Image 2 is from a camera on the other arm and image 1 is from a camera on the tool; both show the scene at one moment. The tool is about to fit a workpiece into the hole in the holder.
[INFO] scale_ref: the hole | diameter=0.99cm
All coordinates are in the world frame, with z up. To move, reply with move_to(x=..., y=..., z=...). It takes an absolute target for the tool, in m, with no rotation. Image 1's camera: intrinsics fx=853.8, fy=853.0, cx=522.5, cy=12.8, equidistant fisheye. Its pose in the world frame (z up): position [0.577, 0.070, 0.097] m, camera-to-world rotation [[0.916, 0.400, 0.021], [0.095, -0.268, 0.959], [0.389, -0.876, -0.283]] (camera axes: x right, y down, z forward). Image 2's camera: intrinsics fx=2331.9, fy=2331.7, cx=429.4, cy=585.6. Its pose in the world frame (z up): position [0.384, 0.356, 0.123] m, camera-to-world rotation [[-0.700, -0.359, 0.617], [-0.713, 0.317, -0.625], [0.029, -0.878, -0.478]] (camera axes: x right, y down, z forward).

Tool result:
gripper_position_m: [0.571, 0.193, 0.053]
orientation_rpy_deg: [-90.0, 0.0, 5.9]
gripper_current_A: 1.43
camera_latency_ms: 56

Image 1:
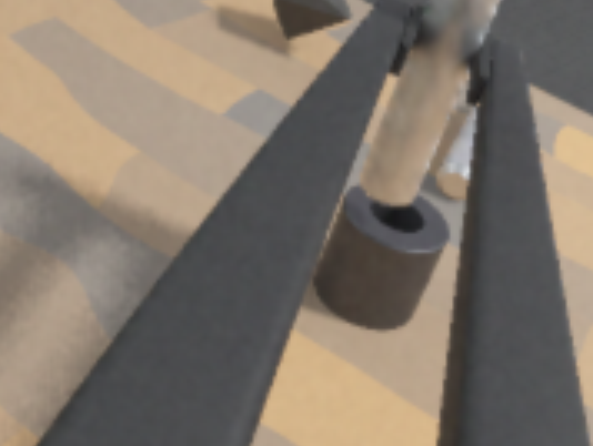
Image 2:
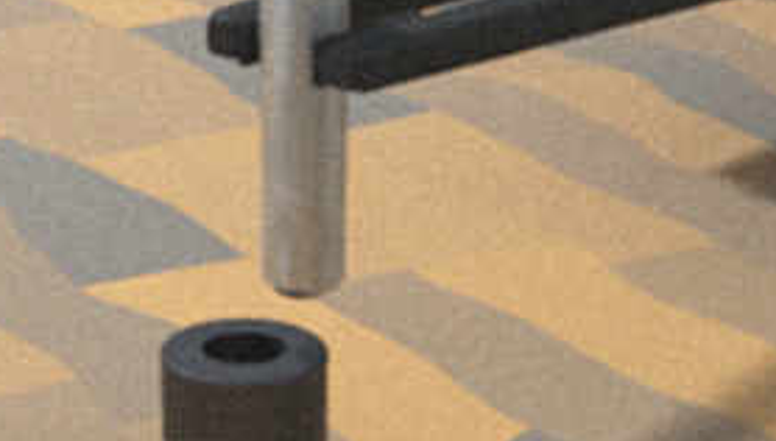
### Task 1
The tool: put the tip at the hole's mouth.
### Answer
move_to(x=0.574, y=0.199, z=0.047)

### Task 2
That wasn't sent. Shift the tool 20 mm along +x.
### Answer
move_to(x=0.591, y=0.193, z=0.053)
